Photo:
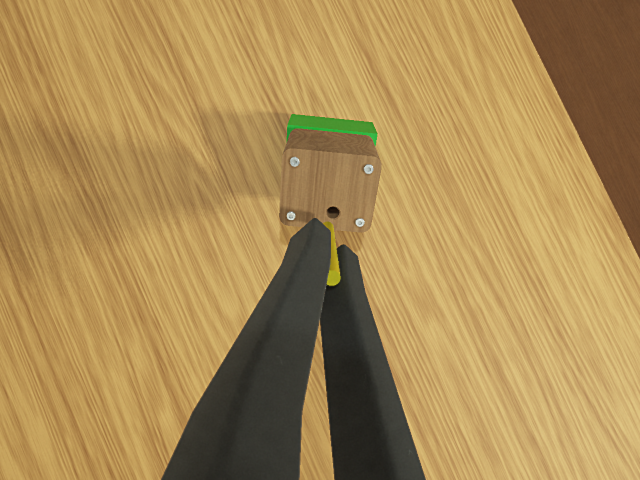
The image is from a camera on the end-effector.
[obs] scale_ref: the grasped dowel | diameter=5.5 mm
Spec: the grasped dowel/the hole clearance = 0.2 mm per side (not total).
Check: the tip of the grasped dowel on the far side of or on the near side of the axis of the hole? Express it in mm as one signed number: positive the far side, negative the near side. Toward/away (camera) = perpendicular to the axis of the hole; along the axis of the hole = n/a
+2
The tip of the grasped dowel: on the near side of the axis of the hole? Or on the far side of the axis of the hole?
far side
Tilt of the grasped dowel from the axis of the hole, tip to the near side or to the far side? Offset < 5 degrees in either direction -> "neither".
far side
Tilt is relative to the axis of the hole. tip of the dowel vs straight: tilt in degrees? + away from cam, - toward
+8°
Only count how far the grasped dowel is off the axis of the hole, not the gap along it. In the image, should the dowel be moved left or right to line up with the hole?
Right
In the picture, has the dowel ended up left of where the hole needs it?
Yes
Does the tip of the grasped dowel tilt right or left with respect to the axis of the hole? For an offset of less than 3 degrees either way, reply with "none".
none
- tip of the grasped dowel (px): [327, 227]
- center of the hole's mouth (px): [332, 213]
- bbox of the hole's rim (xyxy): [326, 207, 339, 219]
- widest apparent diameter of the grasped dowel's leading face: 13 px
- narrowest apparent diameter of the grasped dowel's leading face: 12 px
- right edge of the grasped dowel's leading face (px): [333, 227]
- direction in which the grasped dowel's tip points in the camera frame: [-0.01, -0.37, 0.93]
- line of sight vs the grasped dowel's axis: 20 degrees
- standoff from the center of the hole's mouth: 9 mm
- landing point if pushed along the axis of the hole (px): [327, 218]
